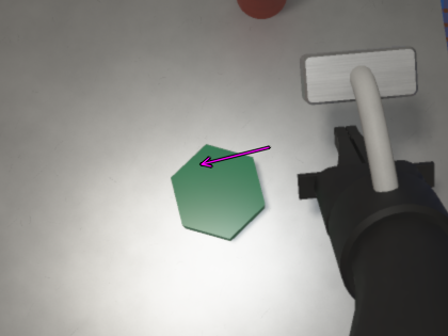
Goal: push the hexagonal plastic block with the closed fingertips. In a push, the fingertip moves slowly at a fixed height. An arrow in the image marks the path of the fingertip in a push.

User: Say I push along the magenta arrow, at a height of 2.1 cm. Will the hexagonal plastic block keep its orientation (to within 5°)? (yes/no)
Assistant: no
